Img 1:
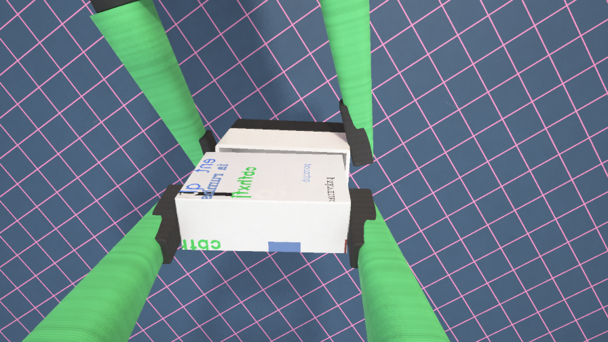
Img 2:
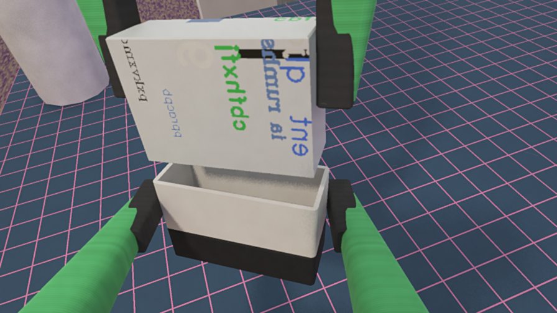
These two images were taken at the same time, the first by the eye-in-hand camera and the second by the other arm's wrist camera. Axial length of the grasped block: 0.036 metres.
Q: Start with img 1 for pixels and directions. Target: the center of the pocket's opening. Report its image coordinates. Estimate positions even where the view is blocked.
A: [282, 172]
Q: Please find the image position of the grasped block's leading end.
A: [274, 174]
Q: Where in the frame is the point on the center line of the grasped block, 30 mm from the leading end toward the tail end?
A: [265, 217]
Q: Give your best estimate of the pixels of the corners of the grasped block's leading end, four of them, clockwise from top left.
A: [206, 151], [342, 154], [339, 196], [210, 193]
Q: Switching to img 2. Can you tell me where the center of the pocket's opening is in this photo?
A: [242, 174]
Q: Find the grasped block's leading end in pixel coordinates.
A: [237, 152]
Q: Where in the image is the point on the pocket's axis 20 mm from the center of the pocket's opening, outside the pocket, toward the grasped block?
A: [235, 120]
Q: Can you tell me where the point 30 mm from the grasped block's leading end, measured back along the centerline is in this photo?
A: [219, 51]
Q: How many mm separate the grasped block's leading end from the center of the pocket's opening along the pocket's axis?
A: 12 mm
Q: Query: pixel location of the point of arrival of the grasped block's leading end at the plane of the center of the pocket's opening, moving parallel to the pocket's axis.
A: [241, 183]
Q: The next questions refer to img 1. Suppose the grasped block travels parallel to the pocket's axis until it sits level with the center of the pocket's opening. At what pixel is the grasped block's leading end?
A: [279, 162]
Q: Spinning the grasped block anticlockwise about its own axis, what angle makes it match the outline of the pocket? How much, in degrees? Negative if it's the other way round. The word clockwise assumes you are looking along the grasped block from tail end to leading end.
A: 0
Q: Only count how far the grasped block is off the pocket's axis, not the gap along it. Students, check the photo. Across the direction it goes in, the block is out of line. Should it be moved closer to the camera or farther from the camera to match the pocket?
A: Farther
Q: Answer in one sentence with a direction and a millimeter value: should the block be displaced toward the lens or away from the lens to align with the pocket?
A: It should be displaced 4 mm away from the lens.
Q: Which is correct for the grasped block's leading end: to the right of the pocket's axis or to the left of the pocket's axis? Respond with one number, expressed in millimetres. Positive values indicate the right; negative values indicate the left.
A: -3
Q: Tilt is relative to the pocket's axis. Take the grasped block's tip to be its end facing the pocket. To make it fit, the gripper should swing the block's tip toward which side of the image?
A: Right
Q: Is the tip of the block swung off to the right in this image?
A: No.
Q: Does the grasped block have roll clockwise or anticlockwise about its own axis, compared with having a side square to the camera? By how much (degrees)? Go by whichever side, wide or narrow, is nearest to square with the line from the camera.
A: Anticlockwise, 12°
